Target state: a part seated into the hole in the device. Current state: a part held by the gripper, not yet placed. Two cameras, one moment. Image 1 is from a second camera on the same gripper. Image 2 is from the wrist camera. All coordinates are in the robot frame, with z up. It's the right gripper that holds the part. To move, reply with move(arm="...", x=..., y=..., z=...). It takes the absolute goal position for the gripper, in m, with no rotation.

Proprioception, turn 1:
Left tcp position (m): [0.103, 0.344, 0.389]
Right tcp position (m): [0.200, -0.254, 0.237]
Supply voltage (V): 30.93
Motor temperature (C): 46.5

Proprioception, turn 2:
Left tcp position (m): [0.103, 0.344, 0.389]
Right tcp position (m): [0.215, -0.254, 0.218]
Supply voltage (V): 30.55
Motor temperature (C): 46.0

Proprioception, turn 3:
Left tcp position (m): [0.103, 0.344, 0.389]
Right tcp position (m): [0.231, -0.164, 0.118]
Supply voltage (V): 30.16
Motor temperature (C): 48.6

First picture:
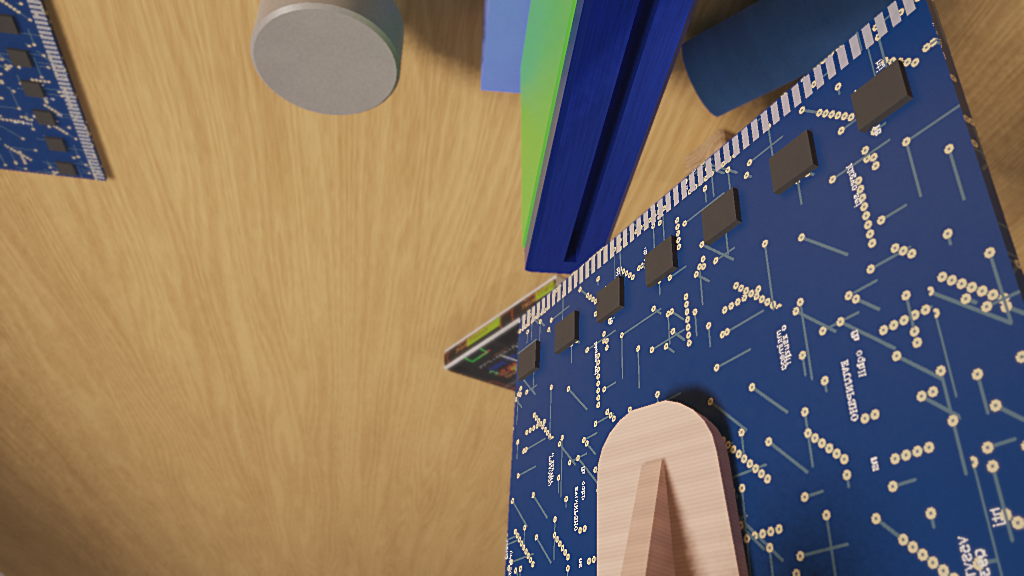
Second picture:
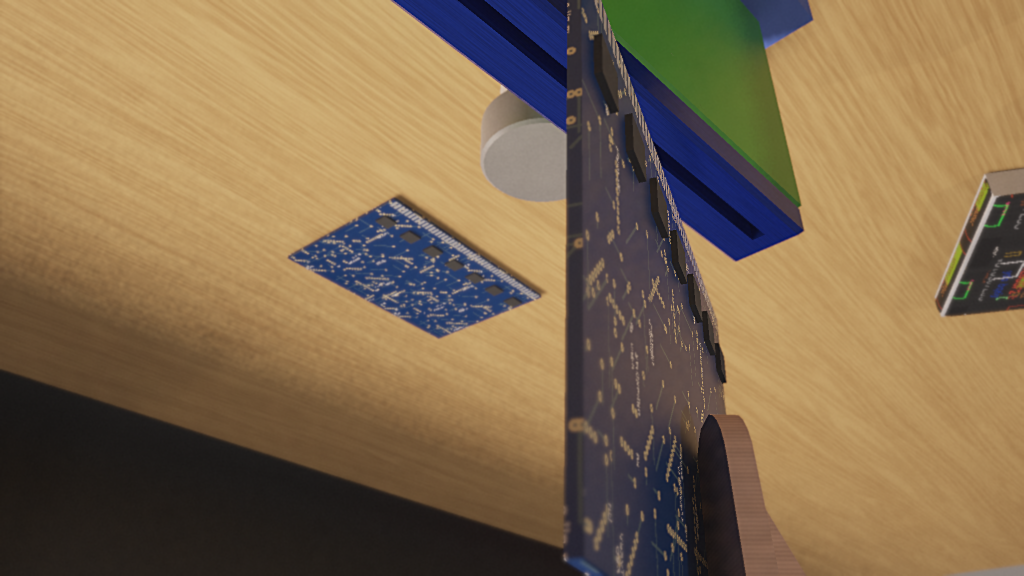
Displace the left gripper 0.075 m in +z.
move(arm="left", x=0.103, y=0.344, z=0.464)
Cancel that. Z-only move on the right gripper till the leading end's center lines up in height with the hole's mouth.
move(arm="right", x=0.231, y=-0.164, z=0.099)
